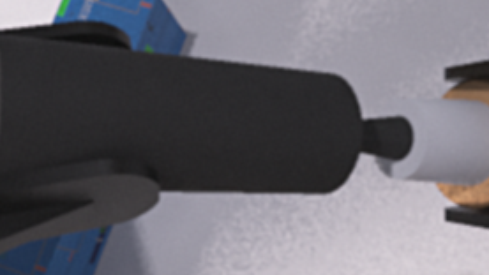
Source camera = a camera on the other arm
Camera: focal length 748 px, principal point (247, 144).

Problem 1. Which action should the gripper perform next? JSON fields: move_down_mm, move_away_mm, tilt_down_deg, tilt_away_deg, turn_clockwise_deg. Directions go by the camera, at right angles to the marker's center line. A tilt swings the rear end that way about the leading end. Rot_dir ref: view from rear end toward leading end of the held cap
{"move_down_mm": 0.0, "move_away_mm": 0.0, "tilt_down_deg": 0, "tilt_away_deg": 0, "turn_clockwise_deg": 0}

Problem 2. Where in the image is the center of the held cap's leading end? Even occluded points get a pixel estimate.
(325, 133)

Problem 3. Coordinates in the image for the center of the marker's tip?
(344, 134)

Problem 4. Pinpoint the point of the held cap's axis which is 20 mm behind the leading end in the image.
(208, 126)

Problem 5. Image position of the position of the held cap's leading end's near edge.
(364, 136)

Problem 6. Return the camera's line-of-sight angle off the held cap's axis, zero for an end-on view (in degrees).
54

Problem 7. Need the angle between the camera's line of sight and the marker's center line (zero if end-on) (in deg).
52

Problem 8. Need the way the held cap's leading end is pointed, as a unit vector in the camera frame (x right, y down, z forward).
[0.86, 0.05, 0.50]

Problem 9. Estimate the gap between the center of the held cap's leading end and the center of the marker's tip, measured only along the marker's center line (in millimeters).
3.7

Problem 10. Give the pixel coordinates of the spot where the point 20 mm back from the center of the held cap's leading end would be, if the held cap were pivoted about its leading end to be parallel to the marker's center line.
(208, 126)

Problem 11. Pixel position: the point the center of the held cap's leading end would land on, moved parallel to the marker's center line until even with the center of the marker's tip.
(344, 134)

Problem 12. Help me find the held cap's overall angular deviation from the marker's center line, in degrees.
0
